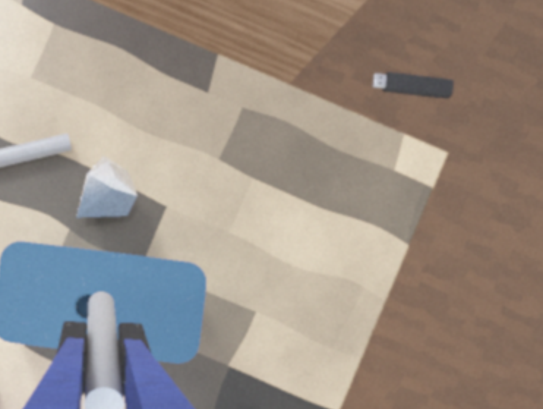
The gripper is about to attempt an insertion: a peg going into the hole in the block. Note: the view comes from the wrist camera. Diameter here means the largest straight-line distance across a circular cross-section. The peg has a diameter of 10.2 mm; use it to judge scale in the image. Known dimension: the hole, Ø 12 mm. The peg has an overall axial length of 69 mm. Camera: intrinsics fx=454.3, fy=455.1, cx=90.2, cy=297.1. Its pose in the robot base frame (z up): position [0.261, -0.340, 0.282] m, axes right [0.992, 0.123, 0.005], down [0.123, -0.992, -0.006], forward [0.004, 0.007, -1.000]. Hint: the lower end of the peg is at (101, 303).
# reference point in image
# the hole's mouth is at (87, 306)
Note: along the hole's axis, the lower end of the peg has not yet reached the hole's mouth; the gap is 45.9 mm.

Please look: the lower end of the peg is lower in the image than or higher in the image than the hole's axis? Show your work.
Tip at (101, 303), hole at (87, 306)
Gap along the axis ≈ 45.9 mm
Pushed straight in, it lands at (98, 303)
Its miss has a component of 3.8 px toward the top of the picture
Scale that way ≈ 2.0 px/mm
Offset = 3.8 / 2.0 = 1.9 mm
Answer: higher

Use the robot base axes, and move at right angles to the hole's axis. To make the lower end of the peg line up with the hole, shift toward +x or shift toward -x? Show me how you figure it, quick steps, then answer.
Move to the right ≈ -5.7 mm, along [0.99, 0.12, 0.00]
Move toward the bottom of the picture ≈ 1.9 mm, along [0.12, -0.99, 0.00]
x: -5.7 × 0.99 + 1.9 × 0.12 = -5.4 mm
Answer: -x

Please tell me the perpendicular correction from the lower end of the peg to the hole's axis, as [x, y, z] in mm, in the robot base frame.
[-5.4, -2.6, 0.0]

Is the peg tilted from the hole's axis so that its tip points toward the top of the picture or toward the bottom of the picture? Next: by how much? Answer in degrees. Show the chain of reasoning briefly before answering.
Tip at (101, 303)
50 mm back along its center line: (103, 367)
If it were straight, that would be at (106, 304)
The difference has a component of 63.3 px toward the bottom of the picture
At about 3.4 px/mm, that's 63.3 / 3.4 = 18.6 mm
Its rear end leans asin(18.6 / 50) = 22° that way, so its tip points toward the top of the picture
Answer: up, 22 degrees

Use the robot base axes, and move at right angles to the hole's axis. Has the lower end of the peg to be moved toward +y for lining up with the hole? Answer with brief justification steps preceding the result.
Move to the right ≈ -5.7 mm, along [0.99, 0.12, 0.00]
Move toward the bottom of the picture ≈ 1.9 mm, along [0.12, -0.99, 0.00]
y: -5.7 × 0.12 + 1.9 × -0.99 = -2.6 mm
Answer: no

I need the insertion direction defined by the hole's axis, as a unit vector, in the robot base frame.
[0.00, 0.00, -1.00]

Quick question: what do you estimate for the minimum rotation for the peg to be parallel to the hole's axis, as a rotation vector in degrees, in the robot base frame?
[-22, -2, 0]

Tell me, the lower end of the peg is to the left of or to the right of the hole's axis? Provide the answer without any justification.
right

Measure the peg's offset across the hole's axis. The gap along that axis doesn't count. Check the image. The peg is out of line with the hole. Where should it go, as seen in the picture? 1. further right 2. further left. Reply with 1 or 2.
2
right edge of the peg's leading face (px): (114, 303)
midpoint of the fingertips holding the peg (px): (102, 340)
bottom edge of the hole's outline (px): (87, 318)
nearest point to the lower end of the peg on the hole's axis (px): (87, 308)
